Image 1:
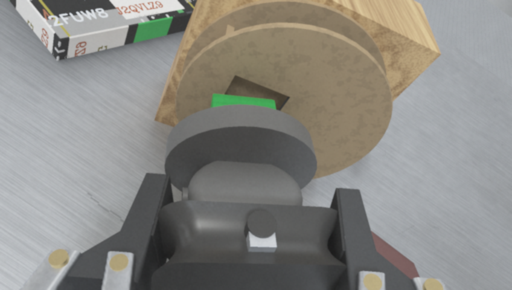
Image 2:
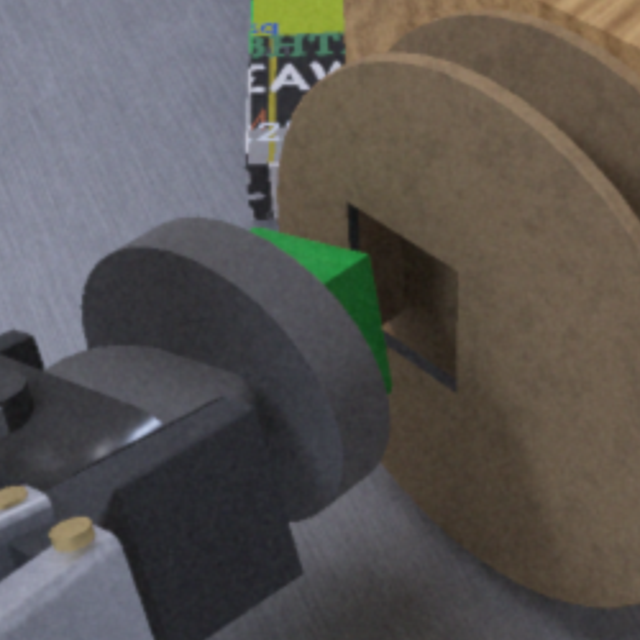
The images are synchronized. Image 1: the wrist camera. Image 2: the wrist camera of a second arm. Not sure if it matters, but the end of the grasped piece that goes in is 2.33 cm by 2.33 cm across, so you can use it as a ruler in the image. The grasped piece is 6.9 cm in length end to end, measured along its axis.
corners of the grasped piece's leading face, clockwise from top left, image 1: [214, 93], [272, 99], [259, 138], [206, 134]
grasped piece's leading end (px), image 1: [238, 117]
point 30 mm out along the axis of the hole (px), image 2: [252, 390]

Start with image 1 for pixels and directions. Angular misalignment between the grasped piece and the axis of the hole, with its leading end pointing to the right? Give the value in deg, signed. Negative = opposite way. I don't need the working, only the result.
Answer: -8

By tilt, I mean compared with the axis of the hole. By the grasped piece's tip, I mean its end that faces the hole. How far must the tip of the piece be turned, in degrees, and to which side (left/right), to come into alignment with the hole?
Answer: 8 degrees, right
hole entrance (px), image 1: [250, 106]
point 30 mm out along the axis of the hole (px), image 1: [245, 162]
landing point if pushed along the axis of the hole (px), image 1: [240, 99]

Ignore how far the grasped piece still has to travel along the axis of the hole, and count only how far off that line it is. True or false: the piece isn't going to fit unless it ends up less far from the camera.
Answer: False
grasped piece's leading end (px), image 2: [327, 306]
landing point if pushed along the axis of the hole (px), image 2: [379, 274]

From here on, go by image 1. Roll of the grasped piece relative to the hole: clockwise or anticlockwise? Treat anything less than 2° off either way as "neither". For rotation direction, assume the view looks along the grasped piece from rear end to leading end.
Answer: anticlockwise

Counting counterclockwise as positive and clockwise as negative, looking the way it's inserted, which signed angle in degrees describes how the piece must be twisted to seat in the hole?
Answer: -13°

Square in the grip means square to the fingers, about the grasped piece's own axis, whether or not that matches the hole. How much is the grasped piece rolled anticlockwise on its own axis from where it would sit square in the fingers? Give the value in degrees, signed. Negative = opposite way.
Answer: -9
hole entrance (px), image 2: [402, 298]
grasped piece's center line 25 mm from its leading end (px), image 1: [242, 167]

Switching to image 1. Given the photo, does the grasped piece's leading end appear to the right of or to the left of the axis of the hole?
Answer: left
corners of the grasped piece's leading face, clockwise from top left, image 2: [262, 227], [369, 254], [392, 384], [289, 352]
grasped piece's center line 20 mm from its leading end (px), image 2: [235, 367]

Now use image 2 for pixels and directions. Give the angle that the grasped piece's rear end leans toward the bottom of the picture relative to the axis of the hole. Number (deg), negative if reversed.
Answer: 3

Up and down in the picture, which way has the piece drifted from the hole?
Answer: Up

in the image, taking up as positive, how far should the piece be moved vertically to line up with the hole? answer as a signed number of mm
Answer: -5 mm
